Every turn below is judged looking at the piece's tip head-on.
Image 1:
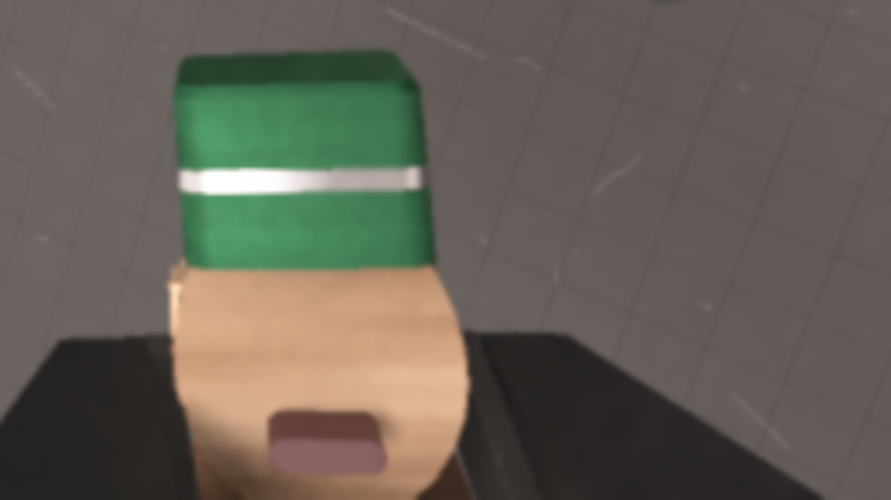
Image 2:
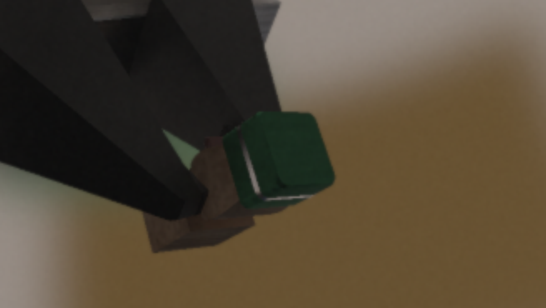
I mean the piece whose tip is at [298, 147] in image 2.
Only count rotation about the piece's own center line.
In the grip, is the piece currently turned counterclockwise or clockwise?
clockwise
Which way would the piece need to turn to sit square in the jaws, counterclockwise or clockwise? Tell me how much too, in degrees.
9.0° counterclockwise
